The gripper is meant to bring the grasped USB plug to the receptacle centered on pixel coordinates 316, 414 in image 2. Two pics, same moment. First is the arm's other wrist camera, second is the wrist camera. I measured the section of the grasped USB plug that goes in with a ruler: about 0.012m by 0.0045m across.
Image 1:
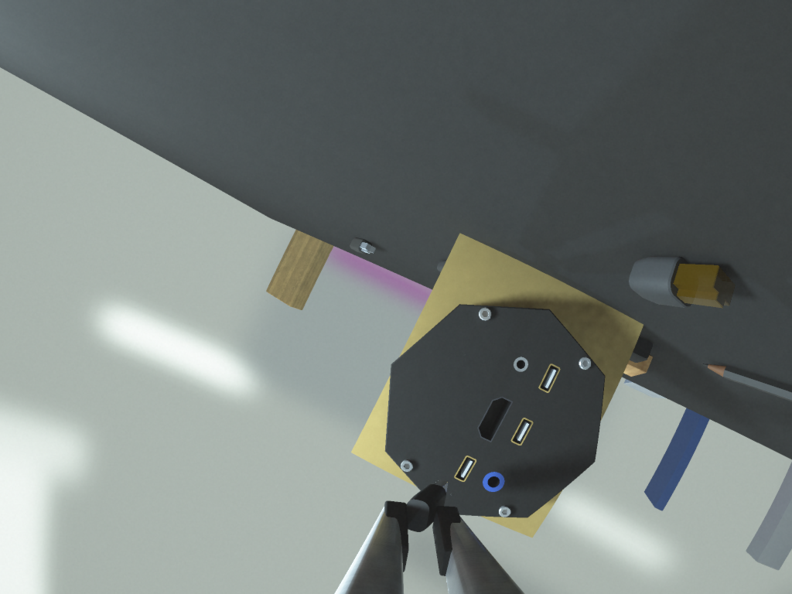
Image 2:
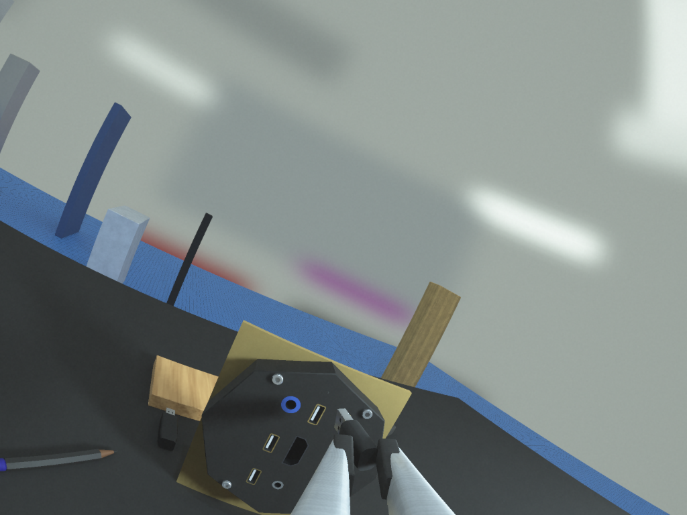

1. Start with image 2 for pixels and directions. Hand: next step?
Swing the grasped USB plug's rear end 11 degrees to the left and 8 degrees toward the viewer, pivoting on its leading end. Roll it 19 degrees clockwise, as seen from its rear end. Move the grasped USB plug 11.7 mm to the left and 4.3 mm away from the viewer. Then slide it straight in.
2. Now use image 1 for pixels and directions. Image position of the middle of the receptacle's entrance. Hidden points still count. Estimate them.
(465, 468)
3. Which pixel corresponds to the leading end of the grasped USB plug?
(441, 492)
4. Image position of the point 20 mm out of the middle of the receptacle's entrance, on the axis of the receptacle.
(465, 483)
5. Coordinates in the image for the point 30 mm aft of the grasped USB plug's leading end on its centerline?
(421, 511)
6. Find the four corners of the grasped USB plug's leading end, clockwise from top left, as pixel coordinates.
(439, 479), (448, 481), (444, 505), (434, 503)
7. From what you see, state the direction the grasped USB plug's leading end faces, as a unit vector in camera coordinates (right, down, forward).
[0.37, 0.20, 0.91]
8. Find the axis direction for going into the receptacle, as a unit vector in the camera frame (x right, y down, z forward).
[0.16, 0.09, 0.98]
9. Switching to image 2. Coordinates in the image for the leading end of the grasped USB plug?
(339, 417)
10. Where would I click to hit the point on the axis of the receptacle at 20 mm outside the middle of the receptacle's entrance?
(319, 432)
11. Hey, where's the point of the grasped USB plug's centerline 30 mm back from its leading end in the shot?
(363, 452)
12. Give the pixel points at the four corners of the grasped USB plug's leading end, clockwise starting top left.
(337, 408), (345, 408), (341, 426), (333, 427)
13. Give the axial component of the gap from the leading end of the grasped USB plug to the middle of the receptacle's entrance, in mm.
16.4 mm
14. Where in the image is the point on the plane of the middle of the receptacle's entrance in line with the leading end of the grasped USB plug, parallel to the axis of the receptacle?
(335, 404)
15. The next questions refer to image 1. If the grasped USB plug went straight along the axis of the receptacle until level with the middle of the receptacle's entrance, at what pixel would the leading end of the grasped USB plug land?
(443, 480)
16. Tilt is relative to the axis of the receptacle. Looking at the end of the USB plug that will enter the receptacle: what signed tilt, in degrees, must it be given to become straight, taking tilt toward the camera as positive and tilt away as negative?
6°
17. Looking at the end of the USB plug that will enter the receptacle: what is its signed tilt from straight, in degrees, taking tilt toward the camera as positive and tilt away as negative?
-6°
